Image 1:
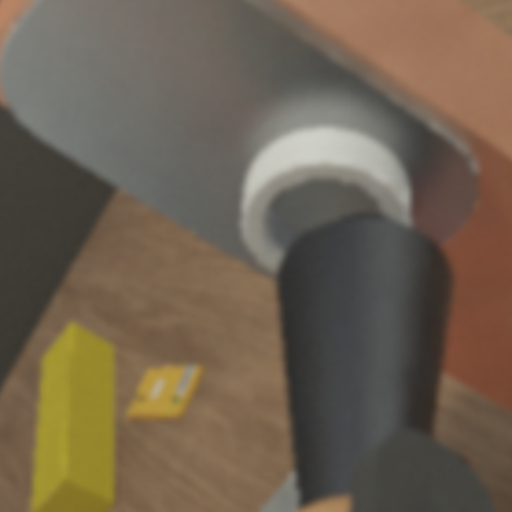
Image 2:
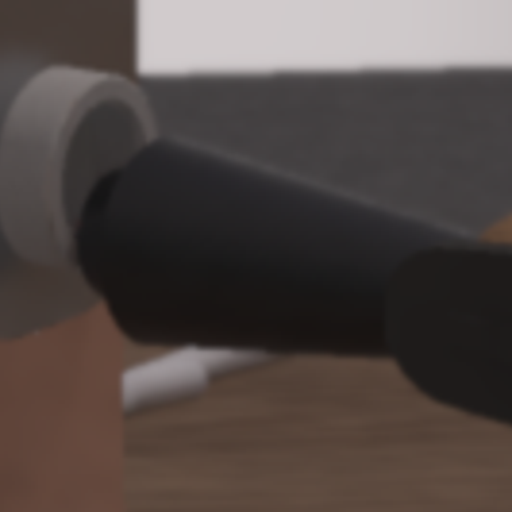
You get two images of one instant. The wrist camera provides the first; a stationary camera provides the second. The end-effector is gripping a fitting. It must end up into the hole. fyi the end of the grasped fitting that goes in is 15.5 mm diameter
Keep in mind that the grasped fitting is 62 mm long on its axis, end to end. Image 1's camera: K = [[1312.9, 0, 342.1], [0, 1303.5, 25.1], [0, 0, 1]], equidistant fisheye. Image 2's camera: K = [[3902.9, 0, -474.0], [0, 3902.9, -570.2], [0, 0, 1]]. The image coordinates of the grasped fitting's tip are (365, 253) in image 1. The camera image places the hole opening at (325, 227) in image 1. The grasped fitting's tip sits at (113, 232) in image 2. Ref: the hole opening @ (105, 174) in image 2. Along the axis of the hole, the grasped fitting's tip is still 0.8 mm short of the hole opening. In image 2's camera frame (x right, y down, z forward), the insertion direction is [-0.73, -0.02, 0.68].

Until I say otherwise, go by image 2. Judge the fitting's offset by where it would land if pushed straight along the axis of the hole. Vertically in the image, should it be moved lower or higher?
Higher
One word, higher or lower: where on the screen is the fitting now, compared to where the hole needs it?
lower
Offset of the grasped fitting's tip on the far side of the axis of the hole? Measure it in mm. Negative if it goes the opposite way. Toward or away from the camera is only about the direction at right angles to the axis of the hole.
2.4
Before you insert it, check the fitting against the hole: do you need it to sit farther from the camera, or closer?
Closer
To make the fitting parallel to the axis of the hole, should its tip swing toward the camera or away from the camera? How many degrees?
Toward, 1°
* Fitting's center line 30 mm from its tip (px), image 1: (362, 412)
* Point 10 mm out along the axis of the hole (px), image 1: (324, 275)
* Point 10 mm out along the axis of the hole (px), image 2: (177, 188)
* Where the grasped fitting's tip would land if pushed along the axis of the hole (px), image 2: (108, 231)
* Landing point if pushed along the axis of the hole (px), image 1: (365, 249)
